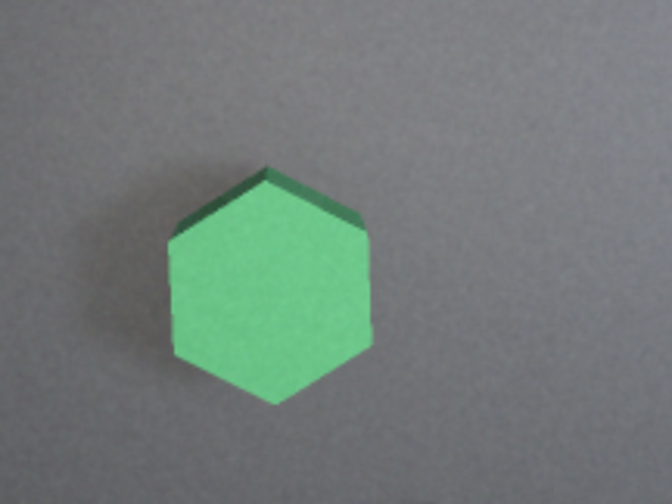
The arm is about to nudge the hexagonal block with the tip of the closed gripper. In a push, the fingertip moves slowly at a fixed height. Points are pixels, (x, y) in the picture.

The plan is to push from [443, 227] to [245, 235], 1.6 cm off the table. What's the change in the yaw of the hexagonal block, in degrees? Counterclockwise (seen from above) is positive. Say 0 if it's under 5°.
38
